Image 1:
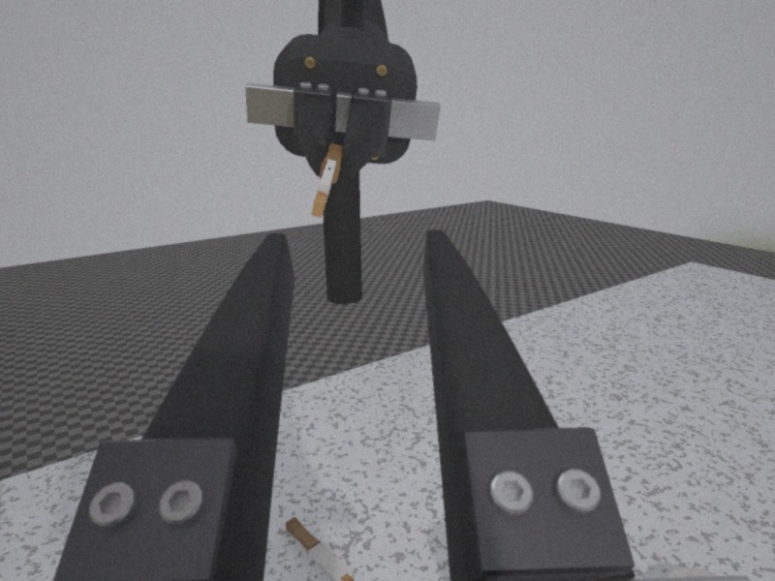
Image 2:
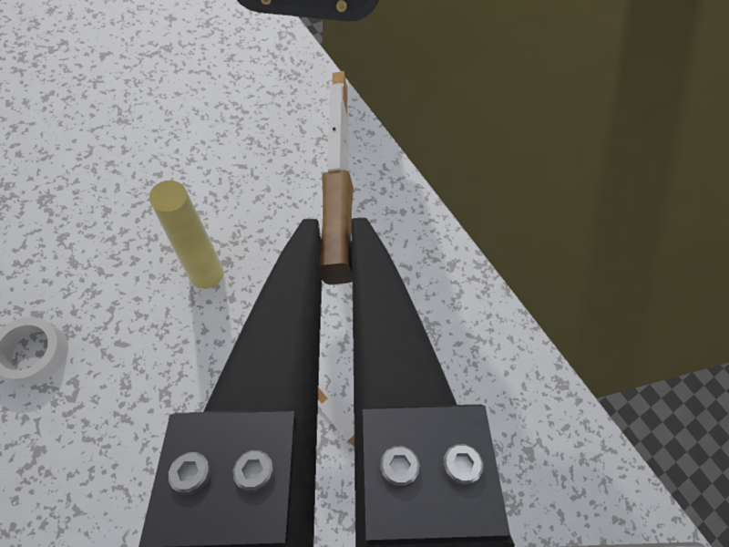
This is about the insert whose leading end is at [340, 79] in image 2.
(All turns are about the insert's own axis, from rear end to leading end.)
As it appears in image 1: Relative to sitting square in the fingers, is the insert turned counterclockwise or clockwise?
clockwise

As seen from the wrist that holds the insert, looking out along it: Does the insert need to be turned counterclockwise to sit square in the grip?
no

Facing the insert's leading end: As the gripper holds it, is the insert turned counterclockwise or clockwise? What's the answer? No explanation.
clockwise

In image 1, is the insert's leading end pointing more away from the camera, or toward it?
toward
